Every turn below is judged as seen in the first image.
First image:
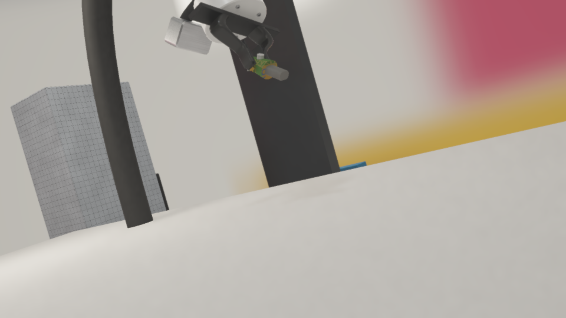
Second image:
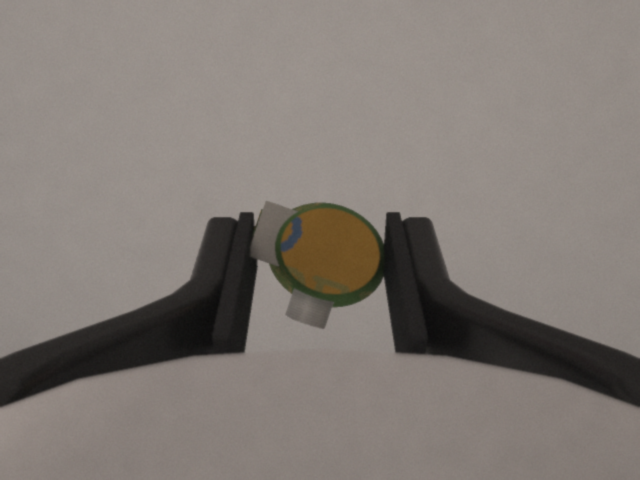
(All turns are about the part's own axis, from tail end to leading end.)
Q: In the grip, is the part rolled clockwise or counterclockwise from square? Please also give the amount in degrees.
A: 19° counterclockwise
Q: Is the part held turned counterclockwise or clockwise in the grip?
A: counterclockwise
